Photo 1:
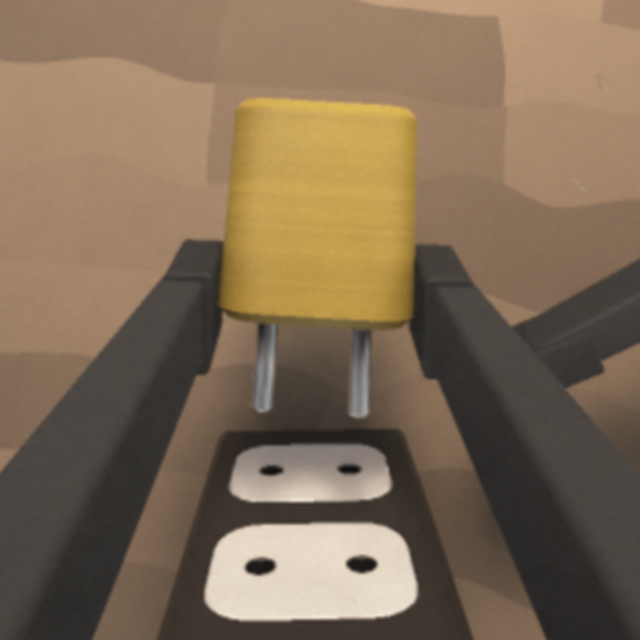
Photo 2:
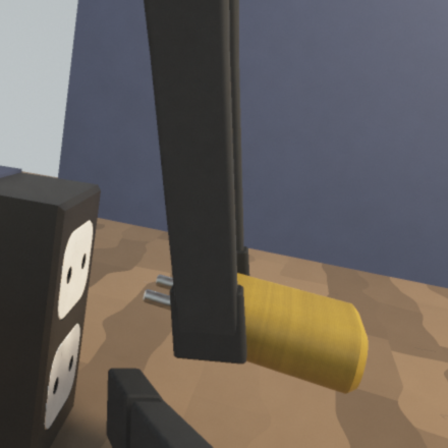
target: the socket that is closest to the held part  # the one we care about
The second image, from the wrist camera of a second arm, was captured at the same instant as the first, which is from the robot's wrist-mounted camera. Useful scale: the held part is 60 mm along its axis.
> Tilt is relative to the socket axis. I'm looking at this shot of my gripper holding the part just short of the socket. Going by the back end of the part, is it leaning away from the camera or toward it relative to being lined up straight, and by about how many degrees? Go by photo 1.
Away from the camera, 3°
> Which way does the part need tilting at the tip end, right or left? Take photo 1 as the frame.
Right
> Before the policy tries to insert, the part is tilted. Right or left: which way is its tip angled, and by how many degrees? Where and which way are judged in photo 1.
Left, 4 degrees
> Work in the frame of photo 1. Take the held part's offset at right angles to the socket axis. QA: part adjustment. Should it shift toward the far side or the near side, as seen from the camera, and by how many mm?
Near side, 1.0 mm
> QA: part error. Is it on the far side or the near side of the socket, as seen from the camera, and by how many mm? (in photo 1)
Far side, 1.0 mm
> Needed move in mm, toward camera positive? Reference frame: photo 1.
1.0 mm
